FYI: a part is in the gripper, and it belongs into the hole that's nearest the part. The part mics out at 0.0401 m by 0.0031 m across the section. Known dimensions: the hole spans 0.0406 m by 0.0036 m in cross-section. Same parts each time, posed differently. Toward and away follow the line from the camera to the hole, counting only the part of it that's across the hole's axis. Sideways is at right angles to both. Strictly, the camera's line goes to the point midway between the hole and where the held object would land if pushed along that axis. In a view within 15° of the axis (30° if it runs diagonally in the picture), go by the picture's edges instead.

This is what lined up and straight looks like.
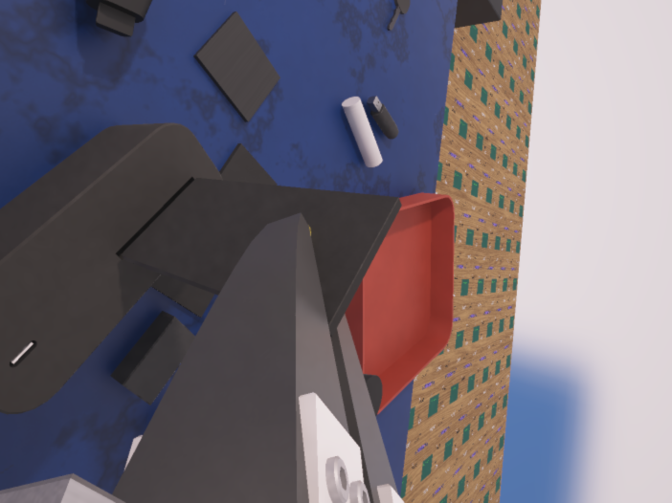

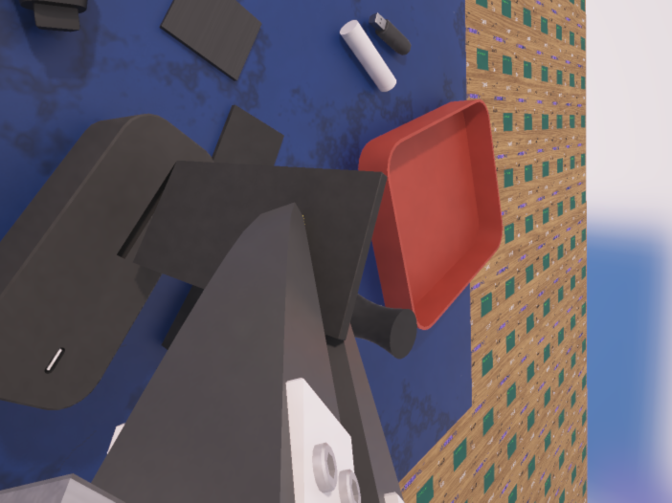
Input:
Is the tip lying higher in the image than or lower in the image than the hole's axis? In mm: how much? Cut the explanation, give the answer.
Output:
lower, 0.2 mm
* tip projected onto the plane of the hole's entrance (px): [151, 209]

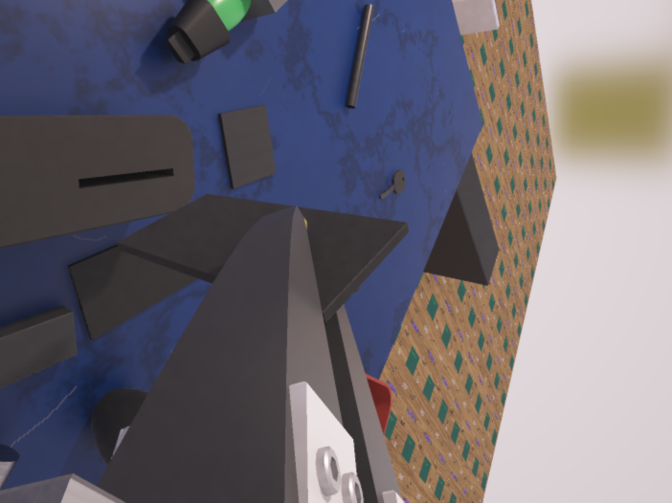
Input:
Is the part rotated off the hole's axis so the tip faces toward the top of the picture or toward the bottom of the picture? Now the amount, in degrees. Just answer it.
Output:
0°
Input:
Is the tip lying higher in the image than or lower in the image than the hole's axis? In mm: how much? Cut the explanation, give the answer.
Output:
lower, 13.9 mm
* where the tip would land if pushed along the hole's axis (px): [131, 211]

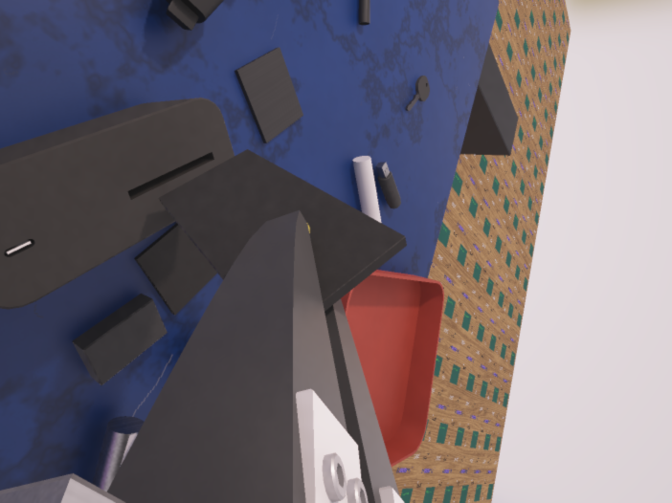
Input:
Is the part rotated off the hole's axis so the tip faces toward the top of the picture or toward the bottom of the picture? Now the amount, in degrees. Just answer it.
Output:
up, 15°
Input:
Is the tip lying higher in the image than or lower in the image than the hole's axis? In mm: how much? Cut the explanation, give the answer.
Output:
higher, 0.8 mm
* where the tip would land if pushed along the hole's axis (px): [189, 173]

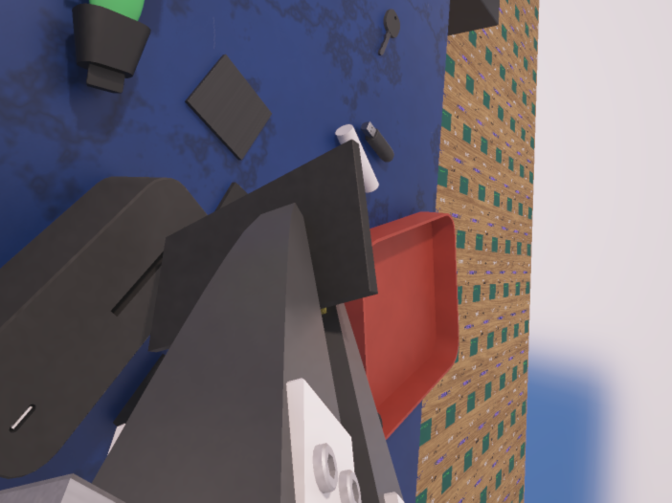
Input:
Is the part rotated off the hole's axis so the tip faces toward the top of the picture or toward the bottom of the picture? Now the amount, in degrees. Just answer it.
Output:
down, 21°
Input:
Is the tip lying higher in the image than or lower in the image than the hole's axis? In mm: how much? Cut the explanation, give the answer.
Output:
lower, 6.5 mm
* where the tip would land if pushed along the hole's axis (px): [140, 283]

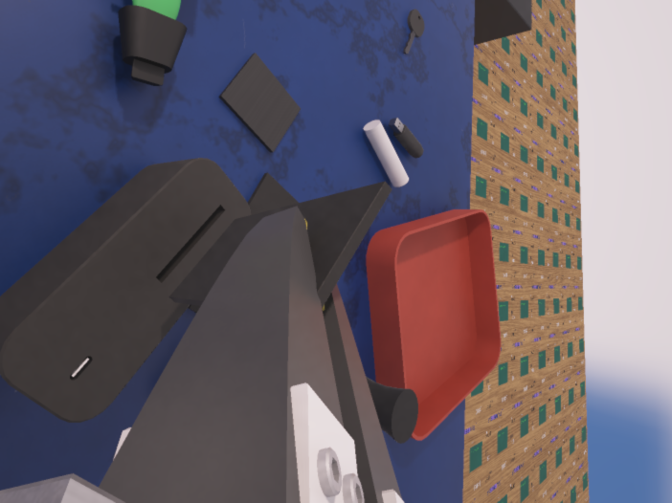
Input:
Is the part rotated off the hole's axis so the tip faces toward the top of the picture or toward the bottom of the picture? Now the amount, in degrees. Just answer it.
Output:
down, 6°
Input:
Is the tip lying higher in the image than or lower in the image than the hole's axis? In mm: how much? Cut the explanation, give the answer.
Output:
lower, 5.7 mm
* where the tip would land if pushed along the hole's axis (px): [192, 255]
